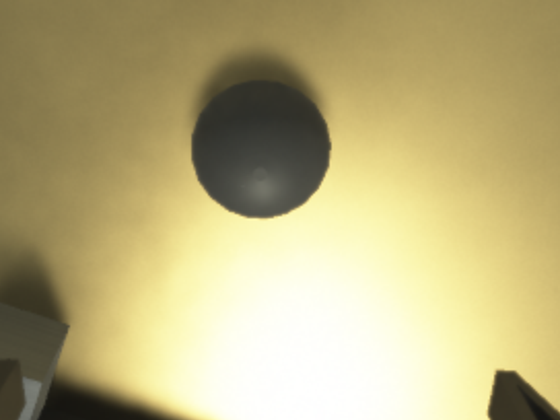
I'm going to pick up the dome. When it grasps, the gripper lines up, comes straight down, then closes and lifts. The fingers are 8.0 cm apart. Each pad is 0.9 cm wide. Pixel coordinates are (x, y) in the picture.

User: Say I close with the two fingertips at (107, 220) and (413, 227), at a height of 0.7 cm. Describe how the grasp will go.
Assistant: A finger catches its edge, and pushes it aside.
